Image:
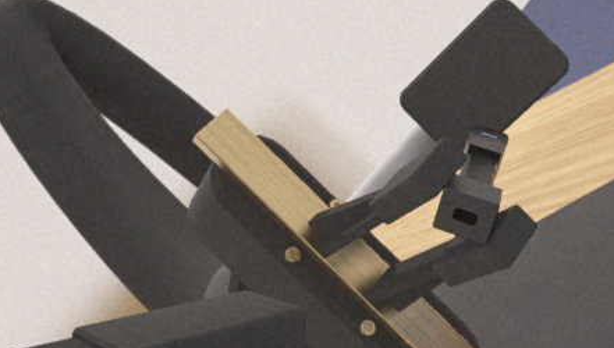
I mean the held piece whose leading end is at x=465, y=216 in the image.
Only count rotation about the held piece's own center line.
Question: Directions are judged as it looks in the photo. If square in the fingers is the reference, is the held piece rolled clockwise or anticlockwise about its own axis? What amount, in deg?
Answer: 28° anticlockwise
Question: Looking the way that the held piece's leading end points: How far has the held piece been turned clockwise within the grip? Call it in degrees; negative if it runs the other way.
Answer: 28
